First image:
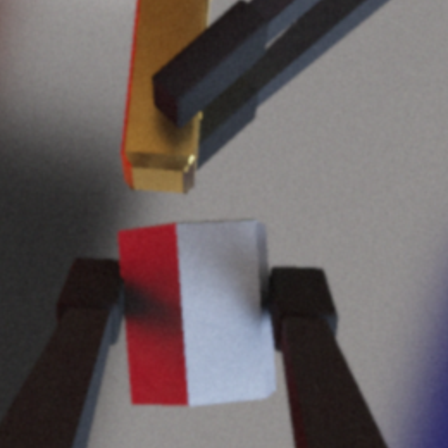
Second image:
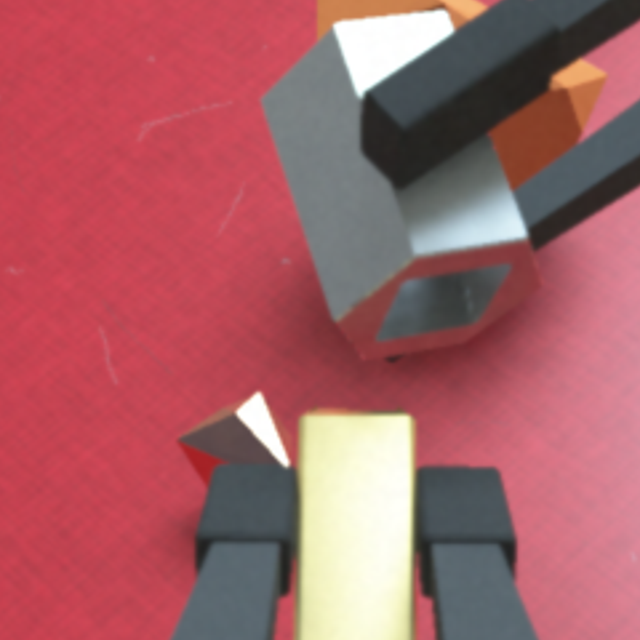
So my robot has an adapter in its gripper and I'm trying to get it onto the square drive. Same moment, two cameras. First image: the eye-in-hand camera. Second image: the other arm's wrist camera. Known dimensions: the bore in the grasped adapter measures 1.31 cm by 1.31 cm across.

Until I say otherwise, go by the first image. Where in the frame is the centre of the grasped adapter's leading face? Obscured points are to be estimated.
(193, 227)
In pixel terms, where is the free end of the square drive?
(157, 180)
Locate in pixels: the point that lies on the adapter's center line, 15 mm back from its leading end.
(199, 319)
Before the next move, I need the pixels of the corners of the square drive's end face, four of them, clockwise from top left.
(126, 164), (187, 169), (187, 195), (129, 190)
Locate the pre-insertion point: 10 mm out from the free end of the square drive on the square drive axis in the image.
(152, 234)
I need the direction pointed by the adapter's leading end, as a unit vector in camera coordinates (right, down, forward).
[-0.07, -0.99, -0.14]
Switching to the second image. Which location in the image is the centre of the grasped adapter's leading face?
(442, 303)
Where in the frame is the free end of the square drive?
(356, 431)
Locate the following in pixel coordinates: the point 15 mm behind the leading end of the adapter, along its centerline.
(400, 185)
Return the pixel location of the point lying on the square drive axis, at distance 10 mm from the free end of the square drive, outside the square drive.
(357, 355)
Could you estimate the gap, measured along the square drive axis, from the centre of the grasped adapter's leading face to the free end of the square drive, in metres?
0.012 m
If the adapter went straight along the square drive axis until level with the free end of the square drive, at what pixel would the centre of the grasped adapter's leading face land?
(443, 396)
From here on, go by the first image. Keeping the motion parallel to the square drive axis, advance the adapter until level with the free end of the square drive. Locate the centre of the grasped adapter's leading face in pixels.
(199, 159)
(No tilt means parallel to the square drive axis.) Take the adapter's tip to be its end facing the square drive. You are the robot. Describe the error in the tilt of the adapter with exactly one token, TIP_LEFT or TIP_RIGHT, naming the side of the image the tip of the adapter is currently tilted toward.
TIP_LEFT
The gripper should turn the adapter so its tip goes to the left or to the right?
So the tip goes to the right.
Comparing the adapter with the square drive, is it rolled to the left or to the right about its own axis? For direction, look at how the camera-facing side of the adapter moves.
left
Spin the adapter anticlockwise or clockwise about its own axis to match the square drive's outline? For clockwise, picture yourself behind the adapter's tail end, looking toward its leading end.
clockwise
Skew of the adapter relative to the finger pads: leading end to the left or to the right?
left
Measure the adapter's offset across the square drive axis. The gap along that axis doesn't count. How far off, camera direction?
10 mm too close to the camera.
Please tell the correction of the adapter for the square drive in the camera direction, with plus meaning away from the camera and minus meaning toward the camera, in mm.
+10 mm
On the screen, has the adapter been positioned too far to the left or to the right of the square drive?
It has been positioned too far to the right.
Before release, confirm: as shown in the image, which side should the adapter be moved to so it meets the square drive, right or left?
Left
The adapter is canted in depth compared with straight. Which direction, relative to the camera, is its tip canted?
Toward the camera
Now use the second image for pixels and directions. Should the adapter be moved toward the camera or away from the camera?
away from the camera
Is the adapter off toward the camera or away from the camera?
toward the camera
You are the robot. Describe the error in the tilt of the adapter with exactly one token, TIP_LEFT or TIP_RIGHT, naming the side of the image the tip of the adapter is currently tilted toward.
TIP_RIGHT
